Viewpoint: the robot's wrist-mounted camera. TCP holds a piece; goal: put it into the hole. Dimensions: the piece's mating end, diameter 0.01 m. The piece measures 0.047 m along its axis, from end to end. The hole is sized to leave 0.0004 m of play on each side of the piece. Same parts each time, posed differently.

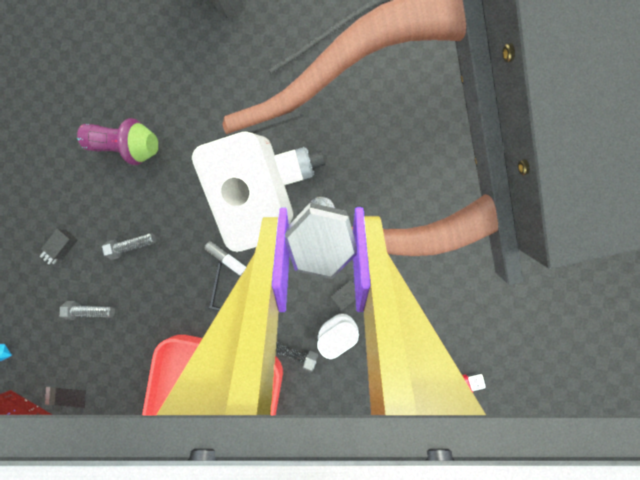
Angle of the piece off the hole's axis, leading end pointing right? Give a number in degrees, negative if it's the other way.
0
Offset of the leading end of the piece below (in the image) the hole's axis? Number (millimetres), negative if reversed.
6.1

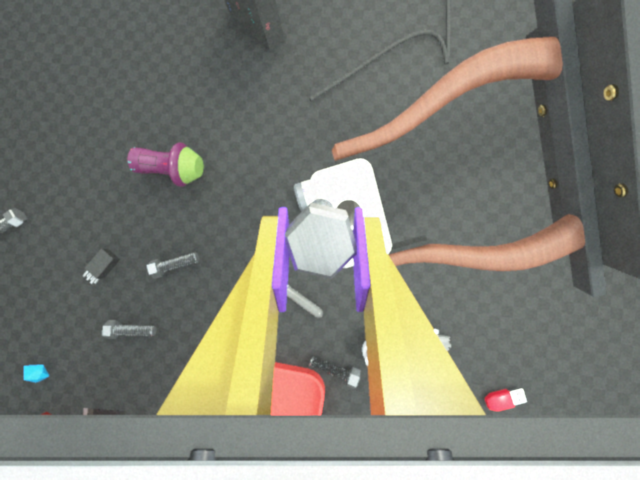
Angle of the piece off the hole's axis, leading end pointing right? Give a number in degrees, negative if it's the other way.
1
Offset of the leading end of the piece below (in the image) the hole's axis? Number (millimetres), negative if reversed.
-2.1

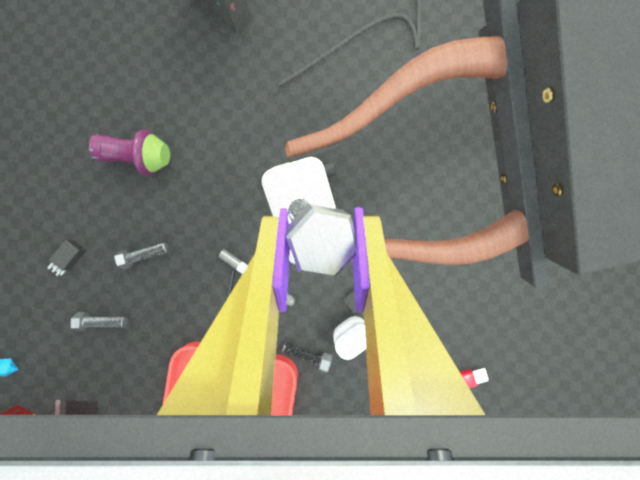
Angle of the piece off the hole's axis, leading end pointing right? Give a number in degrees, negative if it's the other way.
-6
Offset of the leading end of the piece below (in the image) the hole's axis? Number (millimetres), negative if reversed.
-2.4

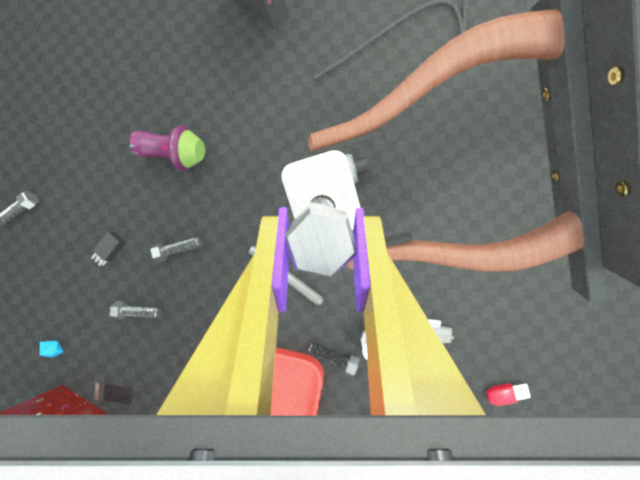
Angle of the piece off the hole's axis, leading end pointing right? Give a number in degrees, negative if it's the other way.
-3
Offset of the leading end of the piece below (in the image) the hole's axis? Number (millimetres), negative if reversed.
0.1

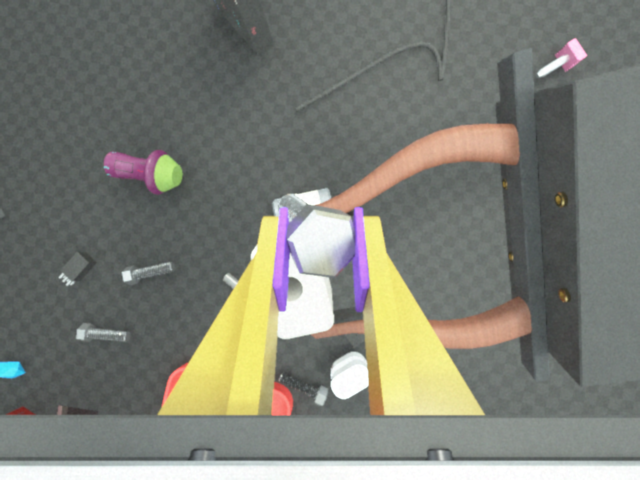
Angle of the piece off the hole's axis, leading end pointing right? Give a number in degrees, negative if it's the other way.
-15
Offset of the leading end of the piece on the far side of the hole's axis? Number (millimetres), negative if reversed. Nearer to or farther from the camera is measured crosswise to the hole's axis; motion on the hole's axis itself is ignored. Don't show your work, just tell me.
-31.4

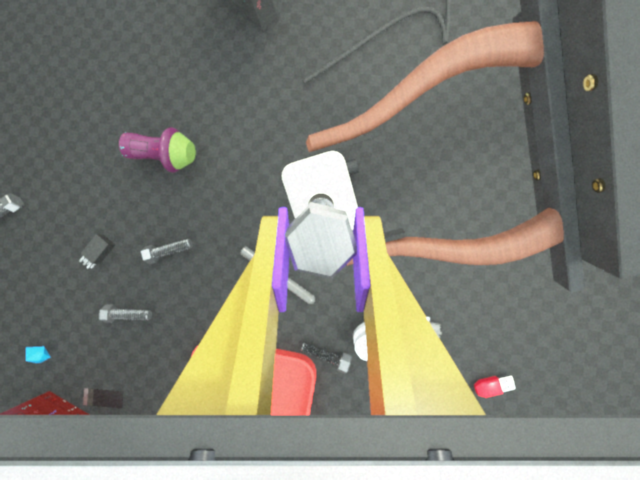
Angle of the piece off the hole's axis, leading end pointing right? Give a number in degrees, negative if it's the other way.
0
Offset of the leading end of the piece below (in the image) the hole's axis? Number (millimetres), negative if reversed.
0.0

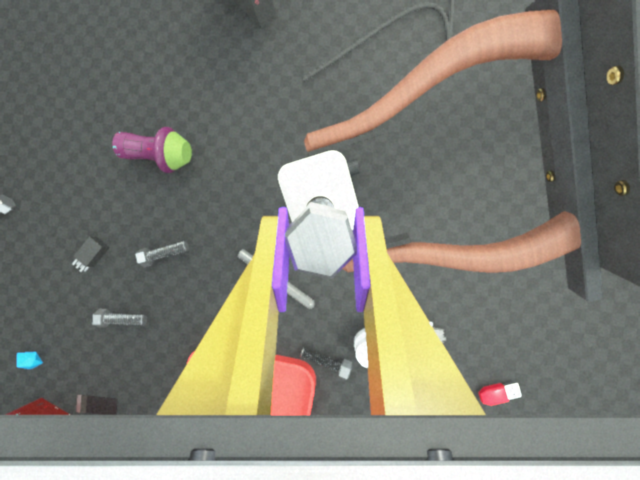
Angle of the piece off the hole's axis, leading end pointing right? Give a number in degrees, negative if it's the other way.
0
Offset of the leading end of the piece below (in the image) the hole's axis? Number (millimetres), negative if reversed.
0.1

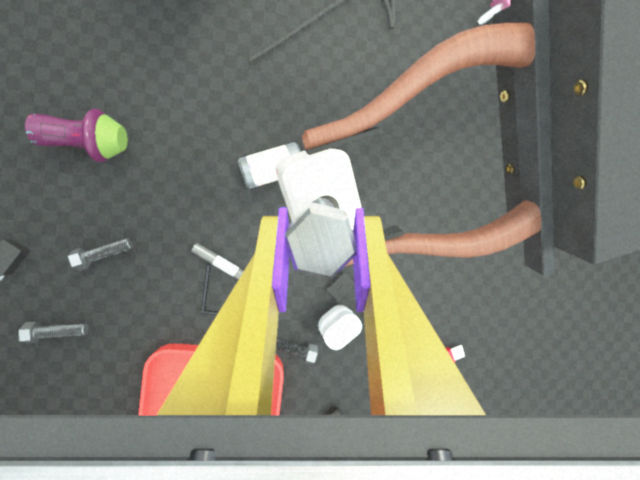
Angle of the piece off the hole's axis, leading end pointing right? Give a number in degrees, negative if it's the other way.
13
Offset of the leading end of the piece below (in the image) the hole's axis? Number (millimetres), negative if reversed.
0.1
